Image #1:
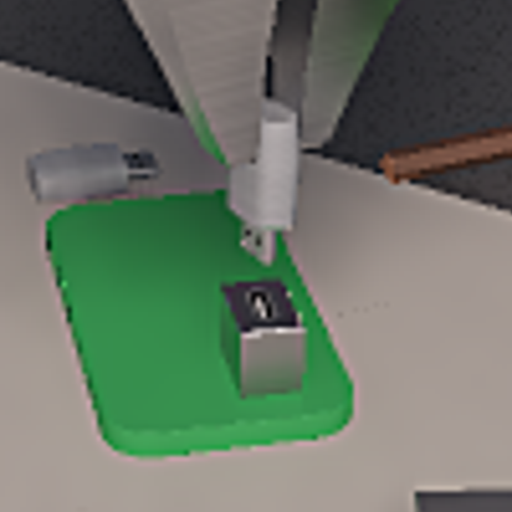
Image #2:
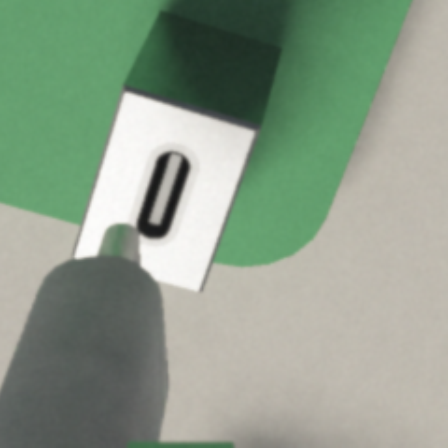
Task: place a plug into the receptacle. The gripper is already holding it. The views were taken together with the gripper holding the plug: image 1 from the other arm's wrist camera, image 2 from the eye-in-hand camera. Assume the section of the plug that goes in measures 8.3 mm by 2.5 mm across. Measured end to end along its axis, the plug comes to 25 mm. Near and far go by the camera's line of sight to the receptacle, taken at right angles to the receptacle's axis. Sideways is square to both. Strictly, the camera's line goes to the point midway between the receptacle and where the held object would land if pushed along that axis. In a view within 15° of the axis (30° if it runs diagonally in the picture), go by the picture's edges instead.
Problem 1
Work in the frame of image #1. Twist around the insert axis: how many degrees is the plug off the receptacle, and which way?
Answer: 19°, counterclockwise
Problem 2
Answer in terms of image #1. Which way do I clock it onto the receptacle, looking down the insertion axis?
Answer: Clockwise
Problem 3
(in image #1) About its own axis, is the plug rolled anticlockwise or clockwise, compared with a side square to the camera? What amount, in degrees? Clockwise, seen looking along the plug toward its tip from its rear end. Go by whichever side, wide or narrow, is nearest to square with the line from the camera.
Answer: Can't tell exactly from this view: somewhere between 17° anticlockwise and 63° anticlockwise. I'd look again from closer, or from another side.
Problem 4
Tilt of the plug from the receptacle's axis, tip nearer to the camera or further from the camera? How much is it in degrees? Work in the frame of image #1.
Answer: 5° nearer
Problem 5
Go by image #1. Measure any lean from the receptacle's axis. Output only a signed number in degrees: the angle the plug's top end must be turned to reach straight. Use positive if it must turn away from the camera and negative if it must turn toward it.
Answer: -5
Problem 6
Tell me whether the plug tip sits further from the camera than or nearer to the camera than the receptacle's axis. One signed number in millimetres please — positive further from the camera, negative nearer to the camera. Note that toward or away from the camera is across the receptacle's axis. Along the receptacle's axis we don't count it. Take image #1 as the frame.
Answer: 0
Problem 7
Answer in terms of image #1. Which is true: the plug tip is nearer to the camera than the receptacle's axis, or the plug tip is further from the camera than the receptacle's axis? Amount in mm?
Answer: 0 mm
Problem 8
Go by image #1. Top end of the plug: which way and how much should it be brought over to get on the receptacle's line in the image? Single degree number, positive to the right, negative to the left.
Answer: -2°
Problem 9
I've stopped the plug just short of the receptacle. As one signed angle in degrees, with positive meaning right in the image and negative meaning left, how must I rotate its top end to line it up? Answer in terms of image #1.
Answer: -2°
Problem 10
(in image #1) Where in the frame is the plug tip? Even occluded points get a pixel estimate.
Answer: (258, 254)
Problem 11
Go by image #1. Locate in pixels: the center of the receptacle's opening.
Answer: (261, 304)
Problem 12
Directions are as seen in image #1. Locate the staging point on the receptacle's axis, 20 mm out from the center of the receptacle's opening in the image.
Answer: (264, 198)
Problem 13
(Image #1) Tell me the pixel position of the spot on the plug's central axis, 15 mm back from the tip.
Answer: (264, 169)
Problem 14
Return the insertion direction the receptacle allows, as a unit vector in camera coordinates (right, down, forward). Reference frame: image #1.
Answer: [0.00, 0.82, 0.58]
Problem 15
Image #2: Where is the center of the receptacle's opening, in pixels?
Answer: (163, 195)
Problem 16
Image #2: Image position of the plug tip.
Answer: (124, 271)
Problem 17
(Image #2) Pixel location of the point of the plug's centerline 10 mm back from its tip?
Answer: (96, 371)
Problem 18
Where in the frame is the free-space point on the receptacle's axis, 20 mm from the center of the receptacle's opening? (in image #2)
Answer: (90, 392)
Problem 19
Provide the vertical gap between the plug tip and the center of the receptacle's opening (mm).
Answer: 9
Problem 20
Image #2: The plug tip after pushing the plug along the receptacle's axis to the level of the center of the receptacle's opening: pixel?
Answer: (156, 190)
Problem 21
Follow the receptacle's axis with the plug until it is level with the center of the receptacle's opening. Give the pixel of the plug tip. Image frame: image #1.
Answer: (257, 304)
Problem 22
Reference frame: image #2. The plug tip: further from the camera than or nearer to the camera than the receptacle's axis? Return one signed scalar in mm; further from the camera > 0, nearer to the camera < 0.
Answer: 0
